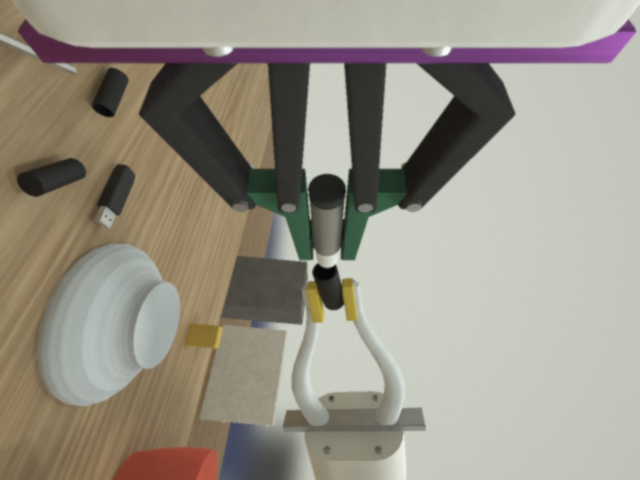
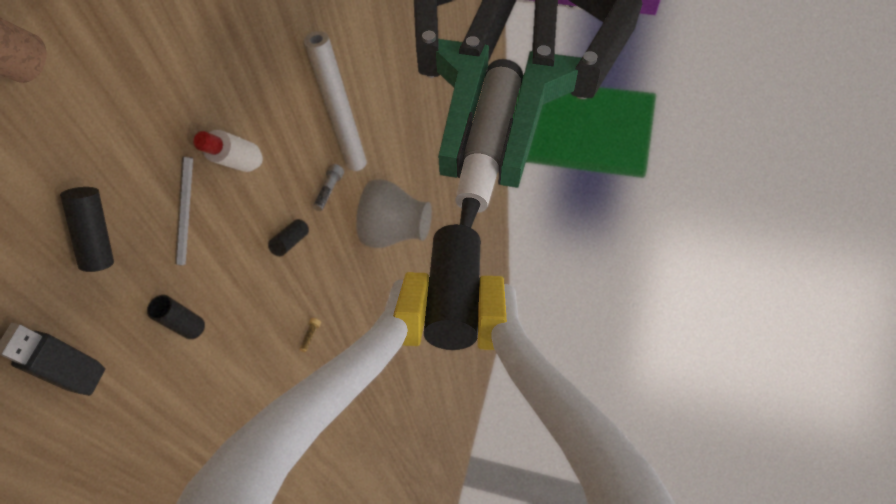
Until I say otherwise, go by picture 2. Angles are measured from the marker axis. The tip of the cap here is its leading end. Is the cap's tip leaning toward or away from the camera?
It's leaning away from the camera.

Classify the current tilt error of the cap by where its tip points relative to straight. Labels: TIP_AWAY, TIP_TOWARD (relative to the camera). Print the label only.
TIP_AWAY

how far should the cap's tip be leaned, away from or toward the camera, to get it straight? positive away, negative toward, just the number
-12°

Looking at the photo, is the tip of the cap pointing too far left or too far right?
It's pointing too far left.

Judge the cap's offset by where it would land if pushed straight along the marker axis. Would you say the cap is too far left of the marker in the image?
Yes
